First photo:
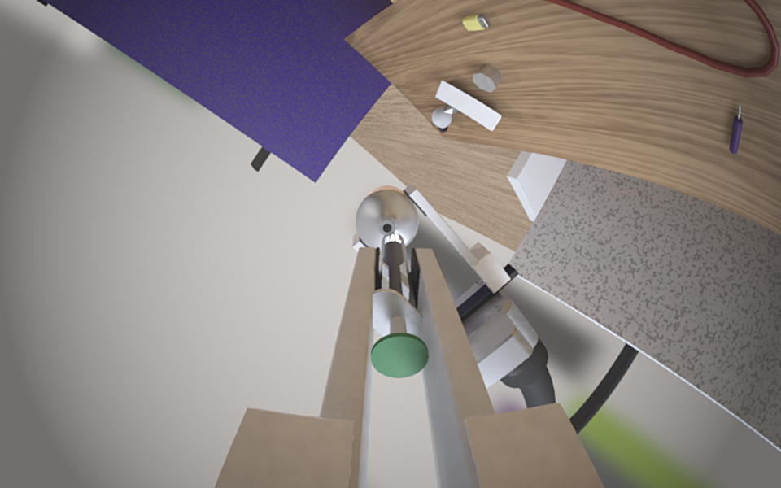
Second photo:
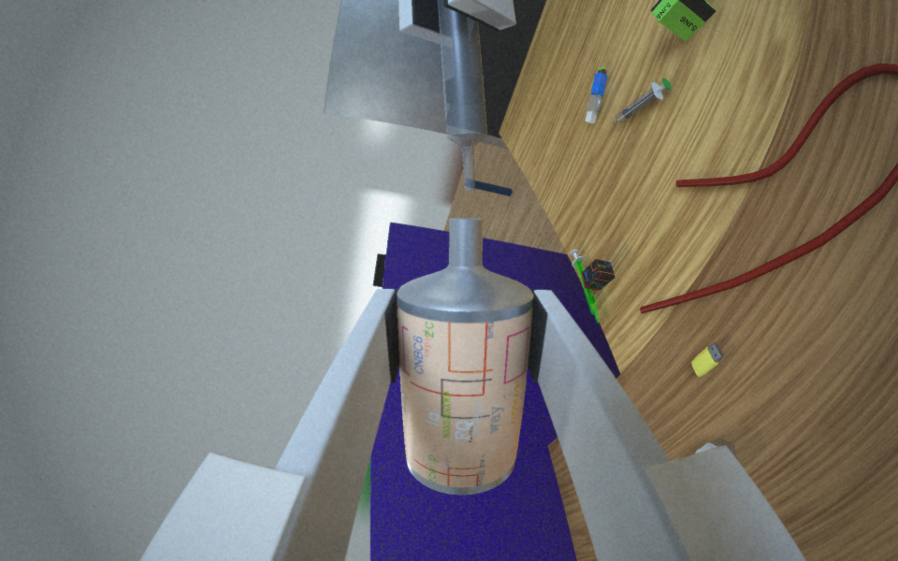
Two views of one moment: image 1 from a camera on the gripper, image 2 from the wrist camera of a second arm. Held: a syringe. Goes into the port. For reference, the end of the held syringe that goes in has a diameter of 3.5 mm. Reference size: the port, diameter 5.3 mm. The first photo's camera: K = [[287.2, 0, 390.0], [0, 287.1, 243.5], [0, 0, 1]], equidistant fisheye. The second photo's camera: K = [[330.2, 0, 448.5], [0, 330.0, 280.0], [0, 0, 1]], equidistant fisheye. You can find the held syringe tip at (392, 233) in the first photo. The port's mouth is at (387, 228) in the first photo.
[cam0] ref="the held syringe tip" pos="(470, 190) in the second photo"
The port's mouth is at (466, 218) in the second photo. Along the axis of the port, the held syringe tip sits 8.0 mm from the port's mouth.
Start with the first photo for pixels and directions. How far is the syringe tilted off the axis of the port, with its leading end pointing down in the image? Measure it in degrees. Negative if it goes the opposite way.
-6

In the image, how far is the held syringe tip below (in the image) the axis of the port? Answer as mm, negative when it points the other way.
1.5

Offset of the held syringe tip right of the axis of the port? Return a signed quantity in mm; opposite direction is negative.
2.7

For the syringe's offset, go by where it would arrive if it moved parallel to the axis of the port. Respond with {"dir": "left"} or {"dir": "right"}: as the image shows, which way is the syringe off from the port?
{"dir": "right"}
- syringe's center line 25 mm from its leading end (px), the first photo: (393, 250)
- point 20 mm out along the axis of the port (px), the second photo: (466, 151)
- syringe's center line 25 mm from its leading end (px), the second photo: (465, 106)
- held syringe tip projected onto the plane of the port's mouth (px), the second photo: (470, 218)
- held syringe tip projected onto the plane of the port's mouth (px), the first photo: (391, 230)

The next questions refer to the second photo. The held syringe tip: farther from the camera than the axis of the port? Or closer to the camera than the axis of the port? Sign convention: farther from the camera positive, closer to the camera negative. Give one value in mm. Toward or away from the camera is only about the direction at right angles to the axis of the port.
-2.9

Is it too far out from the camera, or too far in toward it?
Too far in toward the camera, 2.9 mm.
